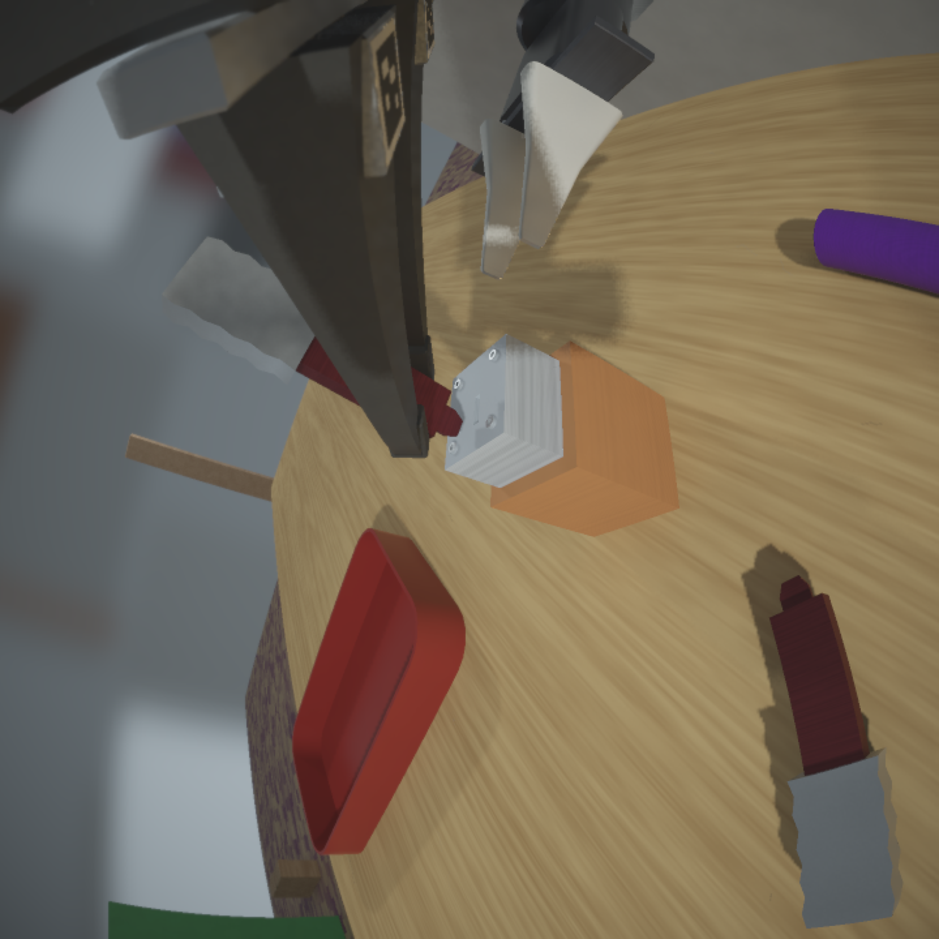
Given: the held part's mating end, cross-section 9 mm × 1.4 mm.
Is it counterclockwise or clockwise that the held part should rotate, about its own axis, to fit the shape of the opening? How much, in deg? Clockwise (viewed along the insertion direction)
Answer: counterclockwise, 8 degrees
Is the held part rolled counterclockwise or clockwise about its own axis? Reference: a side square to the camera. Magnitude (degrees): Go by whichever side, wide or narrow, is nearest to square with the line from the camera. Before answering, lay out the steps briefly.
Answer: Across its leading end, its midline runs from x=457, y=436 to x=462, y=421
Square to the camera, that would run from x=455, y=436 to x=464, y=421
So it's rolled about 29° counterclockwise
Answer: counterclockwise, 29 degrees
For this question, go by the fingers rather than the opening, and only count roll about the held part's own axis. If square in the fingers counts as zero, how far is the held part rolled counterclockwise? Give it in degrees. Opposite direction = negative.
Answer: -12
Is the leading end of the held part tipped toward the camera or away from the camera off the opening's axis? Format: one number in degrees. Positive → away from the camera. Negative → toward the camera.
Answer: -6
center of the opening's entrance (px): x=476, y=409
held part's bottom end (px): x=459, y=428
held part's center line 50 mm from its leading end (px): x=312, y=345
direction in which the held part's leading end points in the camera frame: [0.80, 0.44, 0.40]
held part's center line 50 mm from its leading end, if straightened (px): x=301, y=371
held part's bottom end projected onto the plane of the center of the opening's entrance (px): x=468, y=432
